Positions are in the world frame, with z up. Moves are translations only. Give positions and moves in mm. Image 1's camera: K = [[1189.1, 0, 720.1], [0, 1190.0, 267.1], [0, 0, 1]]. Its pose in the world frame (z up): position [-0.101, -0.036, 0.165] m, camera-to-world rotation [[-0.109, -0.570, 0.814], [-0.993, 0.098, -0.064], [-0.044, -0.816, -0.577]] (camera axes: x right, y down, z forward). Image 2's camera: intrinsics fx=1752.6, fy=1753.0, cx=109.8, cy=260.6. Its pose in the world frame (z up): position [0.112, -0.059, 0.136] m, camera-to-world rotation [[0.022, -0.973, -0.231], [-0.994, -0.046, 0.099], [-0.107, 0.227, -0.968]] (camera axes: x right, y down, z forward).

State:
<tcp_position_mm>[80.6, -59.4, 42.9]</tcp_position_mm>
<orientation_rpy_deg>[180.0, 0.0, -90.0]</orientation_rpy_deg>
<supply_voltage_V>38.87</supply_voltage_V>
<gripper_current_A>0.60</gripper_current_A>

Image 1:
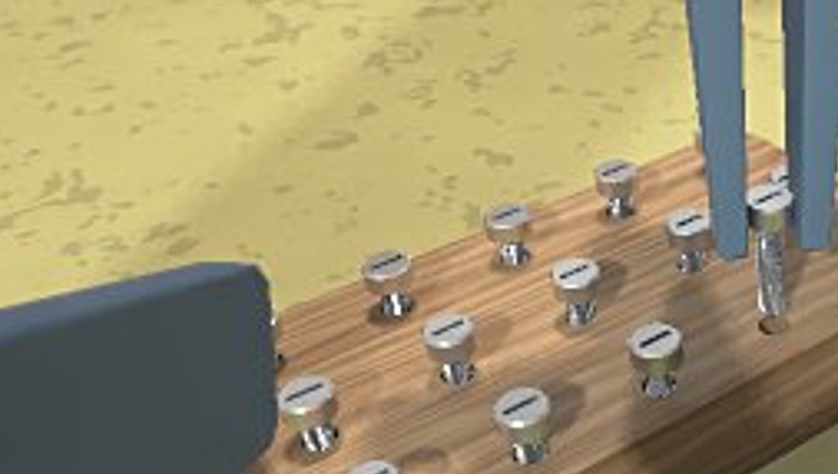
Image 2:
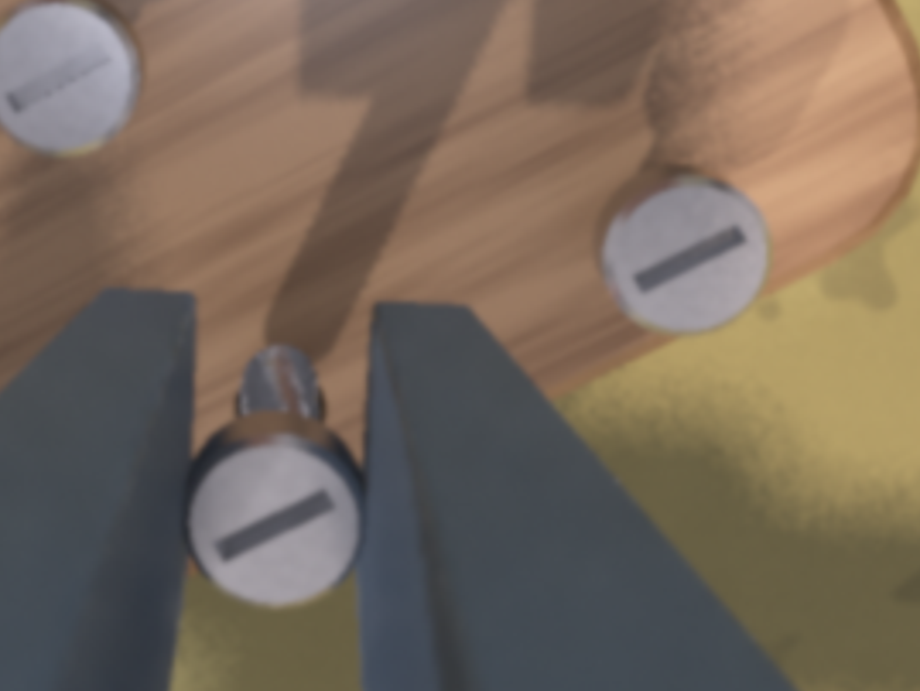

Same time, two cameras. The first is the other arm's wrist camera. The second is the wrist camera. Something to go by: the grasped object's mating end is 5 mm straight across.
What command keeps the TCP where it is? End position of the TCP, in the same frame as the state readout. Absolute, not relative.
[80.6, -59.4, 42.9]

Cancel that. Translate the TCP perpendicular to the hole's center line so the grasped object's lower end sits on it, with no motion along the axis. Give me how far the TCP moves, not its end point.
[-2.6, -0.1, 0.0]
